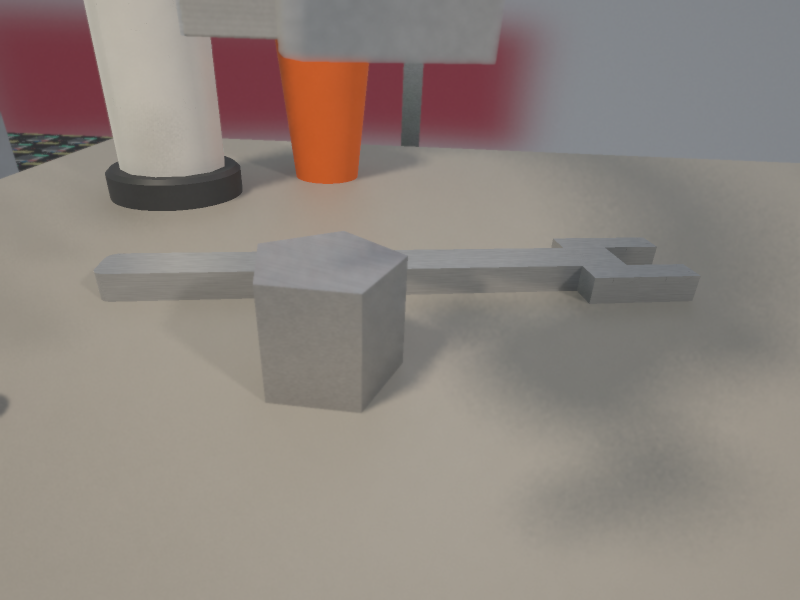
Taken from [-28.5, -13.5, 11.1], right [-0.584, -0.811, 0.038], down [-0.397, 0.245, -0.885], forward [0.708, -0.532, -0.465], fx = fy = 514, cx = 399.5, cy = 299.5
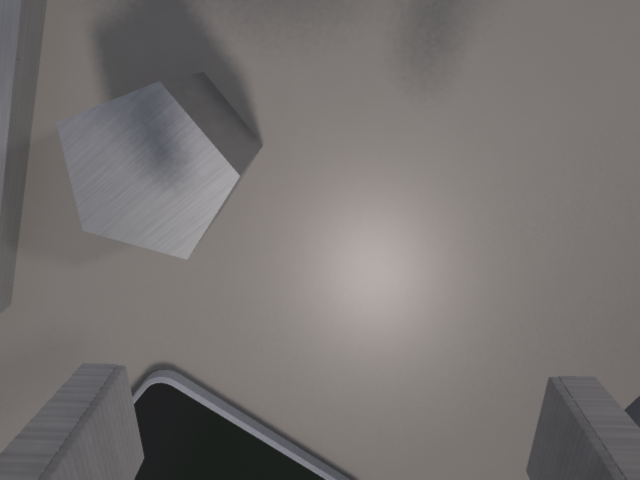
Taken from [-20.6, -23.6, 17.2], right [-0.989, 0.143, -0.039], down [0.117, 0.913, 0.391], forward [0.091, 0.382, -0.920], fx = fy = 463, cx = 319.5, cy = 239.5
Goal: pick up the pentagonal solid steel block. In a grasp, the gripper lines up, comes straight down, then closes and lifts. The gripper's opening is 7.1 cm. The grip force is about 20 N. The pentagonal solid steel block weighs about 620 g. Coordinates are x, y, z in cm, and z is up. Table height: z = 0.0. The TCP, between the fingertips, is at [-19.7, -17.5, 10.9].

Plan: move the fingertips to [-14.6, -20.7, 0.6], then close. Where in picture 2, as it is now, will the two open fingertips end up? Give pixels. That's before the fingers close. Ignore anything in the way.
[90, 153] and [282, 155]

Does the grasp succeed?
Yes.
